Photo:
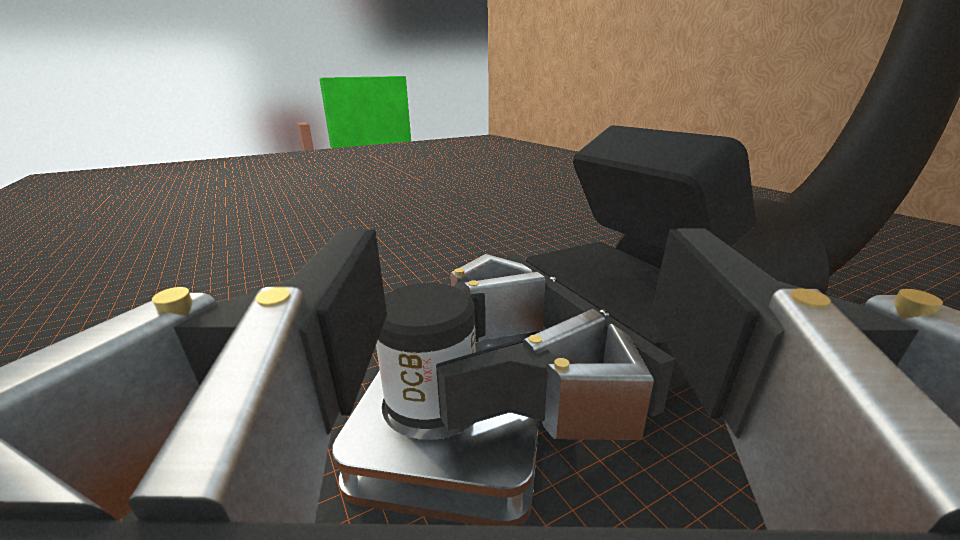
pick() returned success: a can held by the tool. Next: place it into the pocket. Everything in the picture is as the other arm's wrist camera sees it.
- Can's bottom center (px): (431, 399)
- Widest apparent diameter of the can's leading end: 81 px
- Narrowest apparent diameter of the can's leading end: 54 px
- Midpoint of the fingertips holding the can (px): (420, 362)
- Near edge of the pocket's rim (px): (437, 434)
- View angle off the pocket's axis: 49.3°
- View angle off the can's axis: 49.5°

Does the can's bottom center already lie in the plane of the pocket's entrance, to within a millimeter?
Yes
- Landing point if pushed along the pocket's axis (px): (431, 399)
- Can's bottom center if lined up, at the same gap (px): (434, 399)
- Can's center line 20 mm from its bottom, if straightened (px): (427, 356)

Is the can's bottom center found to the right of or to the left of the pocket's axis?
Left

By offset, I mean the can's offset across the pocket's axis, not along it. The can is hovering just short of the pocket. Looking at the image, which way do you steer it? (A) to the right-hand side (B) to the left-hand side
A
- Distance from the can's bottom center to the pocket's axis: 1 mm
